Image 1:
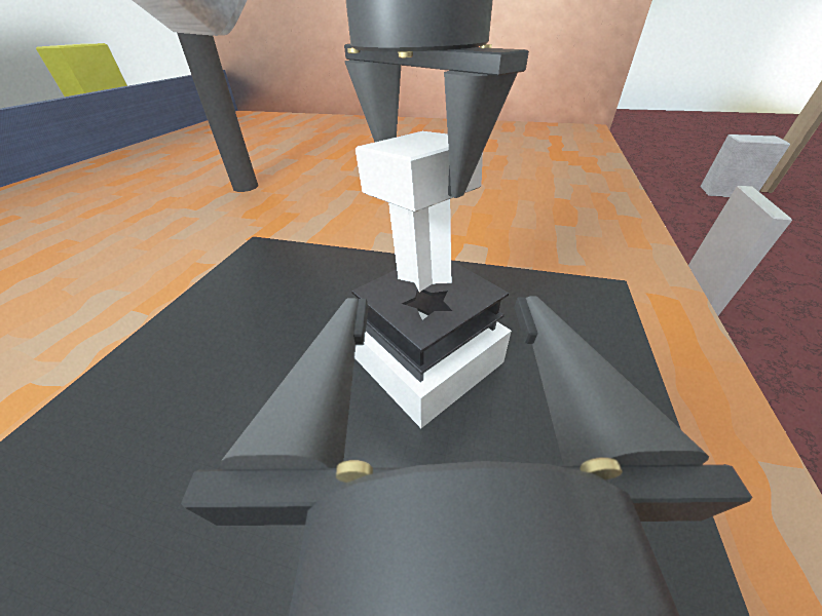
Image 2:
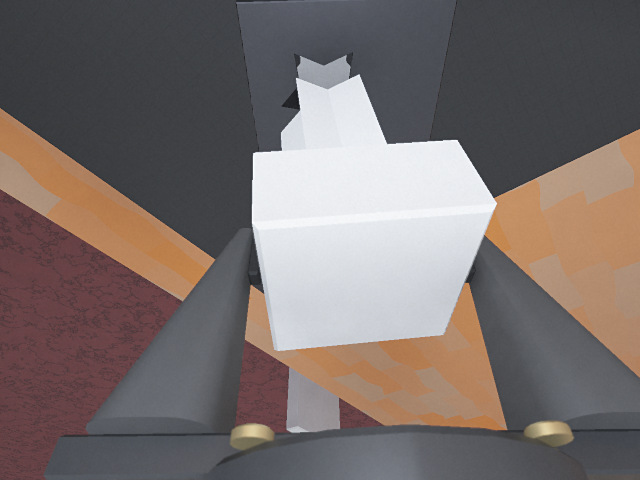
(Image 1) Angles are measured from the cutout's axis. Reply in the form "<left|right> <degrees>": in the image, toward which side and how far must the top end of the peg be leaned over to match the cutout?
right 4
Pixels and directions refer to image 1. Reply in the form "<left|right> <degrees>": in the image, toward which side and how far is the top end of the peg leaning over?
left 4
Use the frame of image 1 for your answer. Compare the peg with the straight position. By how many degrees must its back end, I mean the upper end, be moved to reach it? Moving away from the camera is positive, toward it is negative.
-4°
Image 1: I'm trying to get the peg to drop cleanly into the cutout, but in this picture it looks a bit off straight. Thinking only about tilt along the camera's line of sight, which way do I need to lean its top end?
Toward the camera
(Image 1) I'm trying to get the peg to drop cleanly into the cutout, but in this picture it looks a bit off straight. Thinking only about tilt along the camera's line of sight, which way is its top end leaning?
Away from the camera
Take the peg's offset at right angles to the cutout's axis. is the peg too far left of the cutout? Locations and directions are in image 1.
yes
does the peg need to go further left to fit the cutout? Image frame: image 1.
no
